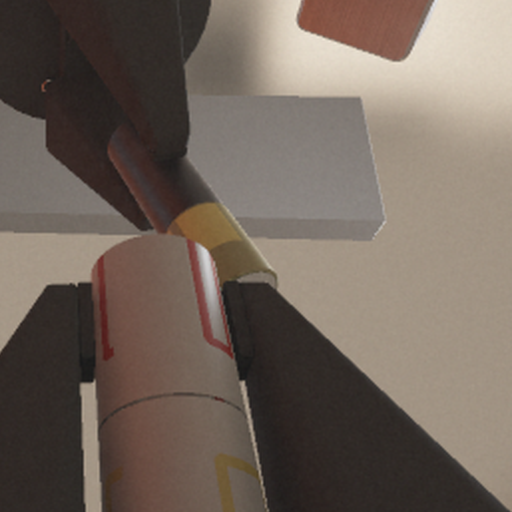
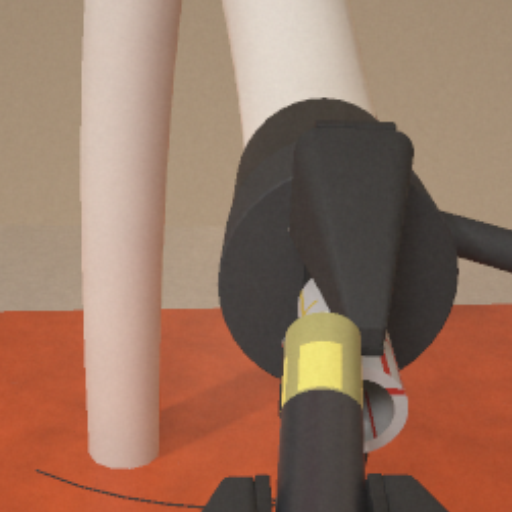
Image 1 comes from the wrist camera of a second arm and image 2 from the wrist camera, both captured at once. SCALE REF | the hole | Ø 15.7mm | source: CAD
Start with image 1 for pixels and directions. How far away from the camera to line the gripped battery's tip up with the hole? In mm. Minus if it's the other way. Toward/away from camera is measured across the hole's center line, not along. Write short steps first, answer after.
Image 1: tip at (244, 297), hole at (152, 277)
Image 2: tip at (322, 338), hole at (356, 412)
Let g be the gap along the axis, d the offset away from image 1's camera, and s the offset to the right in image 1
s ≈ 14.9 mm
In image 1 it looks -5.7 mm out along the axis: 0.77 g - 0.64 d + 0.05 s = -5.7
In image 2 it looks -3.8 mm across the axis (right is positive): -0.87 d + 0.49 s = -3.8
Solving: g = 2.2 mm, d = 12.8 mm
Final answer: -12.8
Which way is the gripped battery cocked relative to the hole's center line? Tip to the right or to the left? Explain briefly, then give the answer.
Tip at (244, 297)
50 mm back along its center line: (136, 141)
If it were straight, that would be at (203, 127)
The difference has a component of 68.6 px to the left
At about 4.42 px/mm, that's 68.6 / 4.42 = 15.5 mm
Its rear end leans asin(15.5 / 50) = 18° that way, so its tip points to the right
Final answer: right
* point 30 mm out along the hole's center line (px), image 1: (137, 162)
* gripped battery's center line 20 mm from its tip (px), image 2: (321, 420)
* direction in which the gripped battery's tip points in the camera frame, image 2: [0.08, -0.79, 0.60]
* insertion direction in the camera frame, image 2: [0.03, -0.57, 0.82]
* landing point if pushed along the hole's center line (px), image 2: (322, 333)
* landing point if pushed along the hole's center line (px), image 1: (246, 307)
